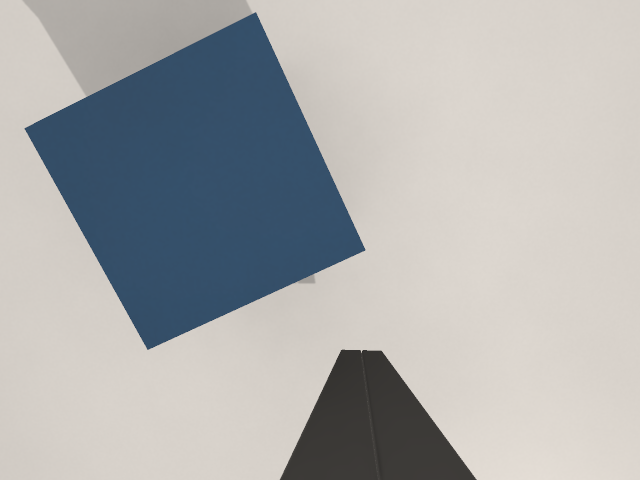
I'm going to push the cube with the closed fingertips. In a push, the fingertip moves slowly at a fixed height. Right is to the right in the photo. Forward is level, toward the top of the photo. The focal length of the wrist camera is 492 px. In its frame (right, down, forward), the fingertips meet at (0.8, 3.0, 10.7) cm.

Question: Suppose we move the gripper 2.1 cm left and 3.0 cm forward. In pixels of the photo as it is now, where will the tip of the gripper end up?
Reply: (258, 241)

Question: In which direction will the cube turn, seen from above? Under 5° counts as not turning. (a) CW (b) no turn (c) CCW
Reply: b

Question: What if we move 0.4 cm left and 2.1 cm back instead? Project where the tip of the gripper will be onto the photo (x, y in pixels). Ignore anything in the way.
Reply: (341, 465)
